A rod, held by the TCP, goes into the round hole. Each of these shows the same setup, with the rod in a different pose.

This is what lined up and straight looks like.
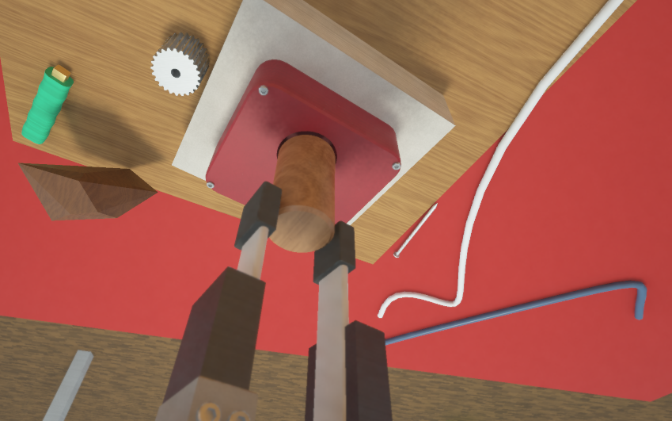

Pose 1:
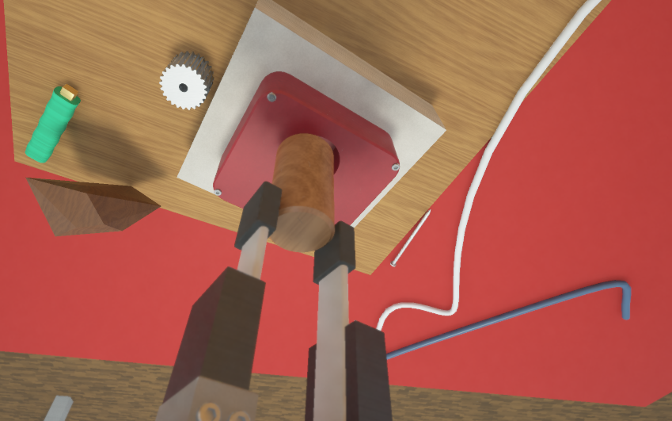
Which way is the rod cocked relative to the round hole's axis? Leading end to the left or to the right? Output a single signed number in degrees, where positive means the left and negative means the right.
-2

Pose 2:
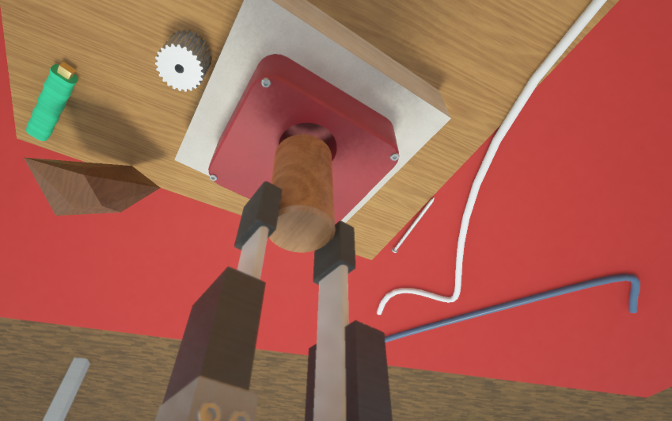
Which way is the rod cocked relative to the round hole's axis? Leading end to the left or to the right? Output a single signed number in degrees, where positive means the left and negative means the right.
+2

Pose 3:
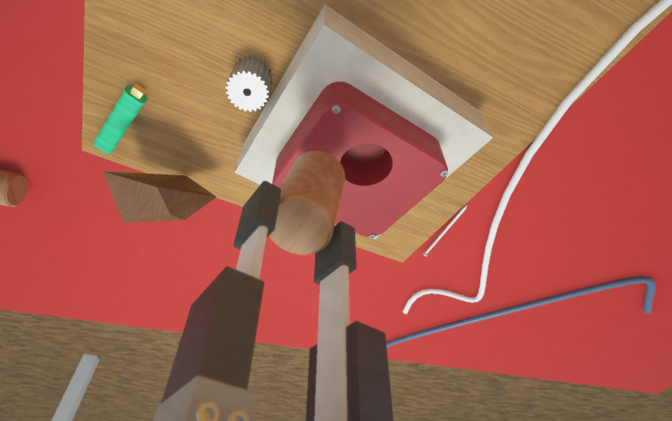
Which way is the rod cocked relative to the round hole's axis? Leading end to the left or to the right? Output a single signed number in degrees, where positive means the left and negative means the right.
-7

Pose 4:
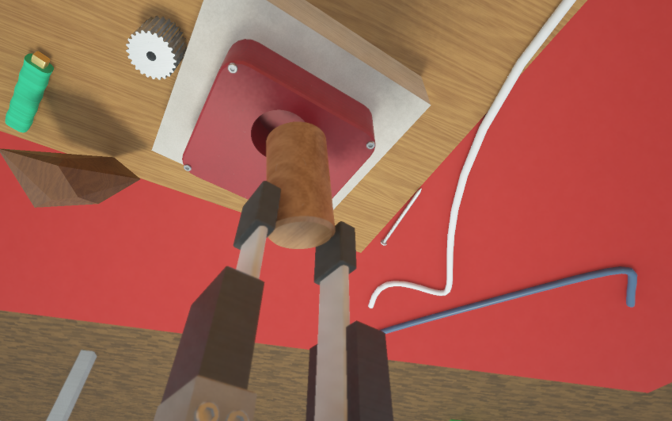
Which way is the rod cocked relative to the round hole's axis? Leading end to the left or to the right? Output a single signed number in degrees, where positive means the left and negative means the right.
+9

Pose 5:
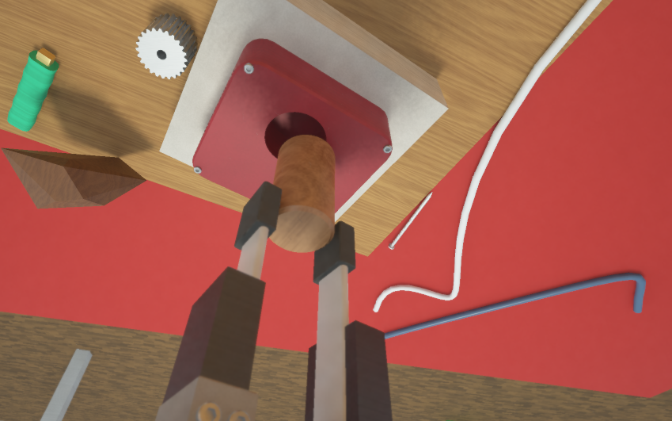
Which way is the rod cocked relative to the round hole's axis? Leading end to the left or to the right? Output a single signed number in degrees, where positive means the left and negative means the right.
0

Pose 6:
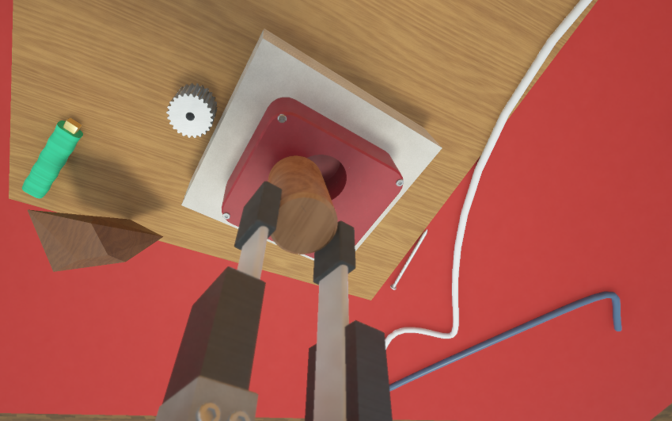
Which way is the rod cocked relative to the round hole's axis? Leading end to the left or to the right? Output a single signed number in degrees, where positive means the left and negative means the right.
+2

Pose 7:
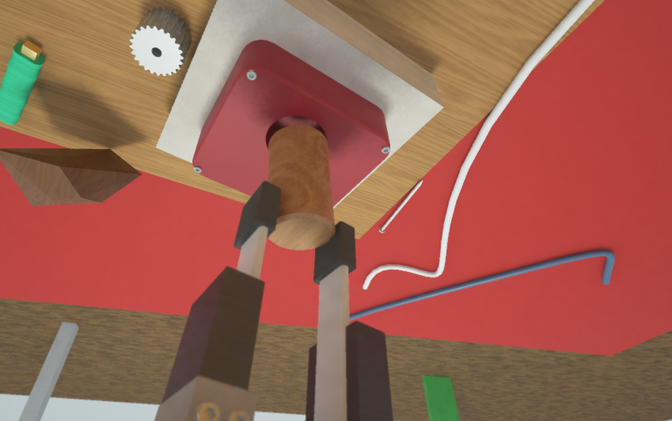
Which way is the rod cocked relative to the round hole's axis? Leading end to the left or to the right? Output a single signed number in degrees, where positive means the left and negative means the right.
+3
